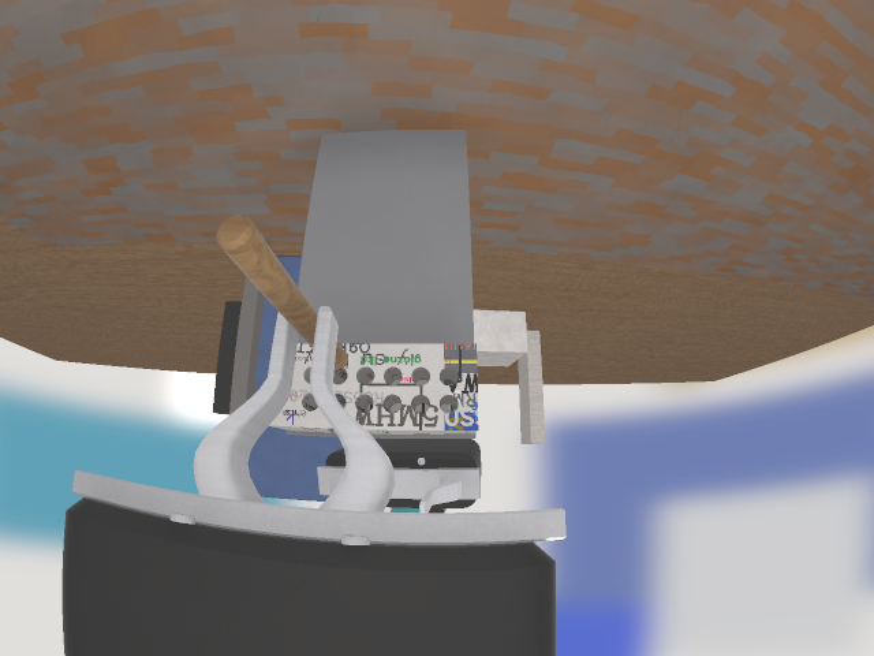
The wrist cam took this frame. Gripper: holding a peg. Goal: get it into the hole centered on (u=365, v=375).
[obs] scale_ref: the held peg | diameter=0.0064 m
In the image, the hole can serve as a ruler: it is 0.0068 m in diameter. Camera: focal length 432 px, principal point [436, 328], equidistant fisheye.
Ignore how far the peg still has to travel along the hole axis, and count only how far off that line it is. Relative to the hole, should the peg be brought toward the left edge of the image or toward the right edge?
It should be brought toward the right edge.
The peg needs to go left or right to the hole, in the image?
Right
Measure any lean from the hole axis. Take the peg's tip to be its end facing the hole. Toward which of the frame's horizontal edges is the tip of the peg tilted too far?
Toward the bottom edge
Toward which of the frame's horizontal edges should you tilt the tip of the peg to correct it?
Toward the top edge
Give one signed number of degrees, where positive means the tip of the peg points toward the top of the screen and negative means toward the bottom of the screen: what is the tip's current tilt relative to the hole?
-3
